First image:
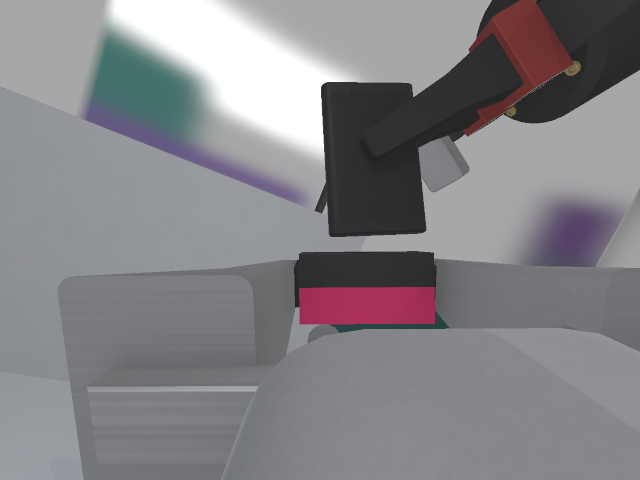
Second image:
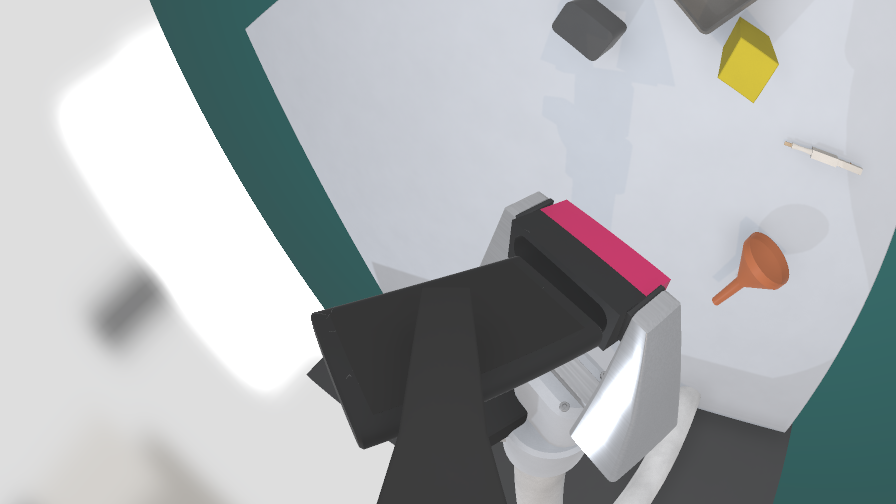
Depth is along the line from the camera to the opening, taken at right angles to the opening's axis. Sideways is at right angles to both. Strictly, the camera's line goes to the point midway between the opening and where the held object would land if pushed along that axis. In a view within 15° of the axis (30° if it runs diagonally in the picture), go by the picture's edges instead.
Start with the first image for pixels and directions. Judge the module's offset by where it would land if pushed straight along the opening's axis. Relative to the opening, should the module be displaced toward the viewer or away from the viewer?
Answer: Toward the viewer
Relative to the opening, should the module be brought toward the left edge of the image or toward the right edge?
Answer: It should be brought toward the left edge.
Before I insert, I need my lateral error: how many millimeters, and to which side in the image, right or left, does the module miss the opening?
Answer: 6.4 mm, right
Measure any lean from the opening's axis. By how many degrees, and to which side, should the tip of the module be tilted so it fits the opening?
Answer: 4° to the left
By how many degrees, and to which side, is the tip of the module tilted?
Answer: 4° to the right
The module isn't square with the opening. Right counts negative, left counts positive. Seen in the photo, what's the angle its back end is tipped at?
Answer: 4°
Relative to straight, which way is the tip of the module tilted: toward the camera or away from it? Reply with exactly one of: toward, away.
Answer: toward
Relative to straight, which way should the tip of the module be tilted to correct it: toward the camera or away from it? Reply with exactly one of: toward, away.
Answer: away
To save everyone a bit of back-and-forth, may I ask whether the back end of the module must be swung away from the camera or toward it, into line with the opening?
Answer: Toward
